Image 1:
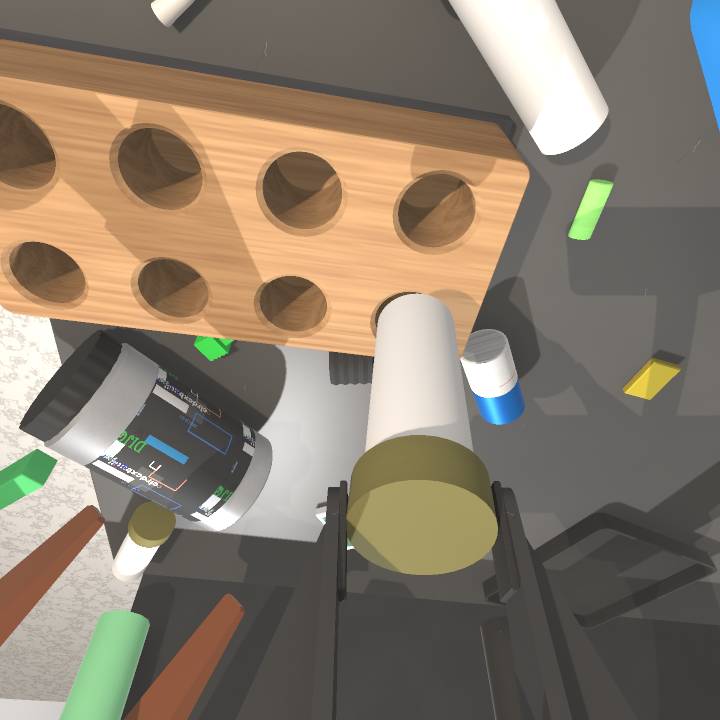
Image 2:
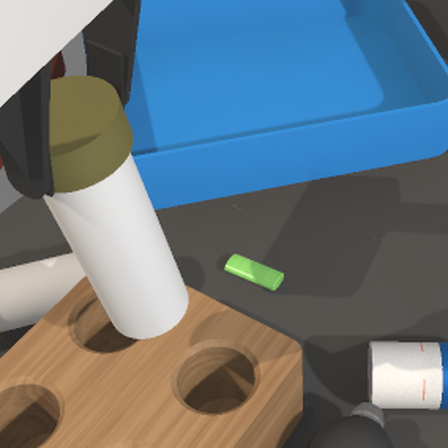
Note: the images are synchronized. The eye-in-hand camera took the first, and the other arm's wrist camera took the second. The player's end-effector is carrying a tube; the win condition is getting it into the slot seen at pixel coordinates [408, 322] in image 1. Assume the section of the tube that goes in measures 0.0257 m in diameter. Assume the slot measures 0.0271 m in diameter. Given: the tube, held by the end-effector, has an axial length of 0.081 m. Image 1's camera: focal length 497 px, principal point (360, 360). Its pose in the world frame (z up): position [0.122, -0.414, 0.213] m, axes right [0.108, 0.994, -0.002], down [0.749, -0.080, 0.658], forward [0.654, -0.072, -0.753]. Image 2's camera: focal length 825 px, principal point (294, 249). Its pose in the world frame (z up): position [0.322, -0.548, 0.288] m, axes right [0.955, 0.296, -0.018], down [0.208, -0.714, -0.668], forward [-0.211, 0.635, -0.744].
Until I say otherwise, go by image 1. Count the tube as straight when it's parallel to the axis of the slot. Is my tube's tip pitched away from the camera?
Yes.
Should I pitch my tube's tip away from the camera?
No.
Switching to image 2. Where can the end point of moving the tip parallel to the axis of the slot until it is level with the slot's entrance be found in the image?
(162, 358)
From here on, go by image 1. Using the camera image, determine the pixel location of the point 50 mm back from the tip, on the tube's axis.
(417, 427)
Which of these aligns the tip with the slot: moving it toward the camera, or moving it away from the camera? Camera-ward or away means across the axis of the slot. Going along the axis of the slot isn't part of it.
Away
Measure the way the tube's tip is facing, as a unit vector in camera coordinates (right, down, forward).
[0.08, -0.57, 0.82]
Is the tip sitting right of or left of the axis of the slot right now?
Right
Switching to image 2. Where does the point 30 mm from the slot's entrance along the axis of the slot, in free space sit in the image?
(206, 323)
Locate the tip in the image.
(150, 307)
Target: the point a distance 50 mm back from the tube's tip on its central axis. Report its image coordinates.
(99, 201)
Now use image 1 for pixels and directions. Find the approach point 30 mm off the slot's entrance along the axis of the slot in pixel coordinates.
(414, 371)
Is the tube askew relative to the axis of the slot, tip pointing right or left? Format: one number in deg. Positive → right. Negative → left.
3
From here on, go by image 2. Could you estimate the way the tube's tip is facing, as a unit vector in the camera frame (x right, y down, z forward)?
[0.15, 0.64, 0.75]
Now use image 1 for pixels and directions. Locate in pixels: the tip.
(415, 326)
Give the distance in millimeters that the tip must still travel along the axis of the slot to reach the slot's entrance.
29.2 mm
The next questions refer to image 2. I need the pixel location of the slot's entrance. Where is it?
(215, 375)
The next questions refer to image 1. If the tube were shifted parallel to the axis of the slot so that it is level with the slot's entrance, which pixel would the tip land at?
(409, 280)
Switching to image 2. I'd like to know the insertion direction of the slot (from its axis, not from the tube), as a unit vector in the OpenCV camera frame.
[0.02, 0.67, 0.74]
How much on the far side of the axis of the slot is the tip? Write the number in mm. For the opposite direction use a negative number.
11.6
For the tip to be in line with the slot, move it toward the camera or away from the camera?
Toward
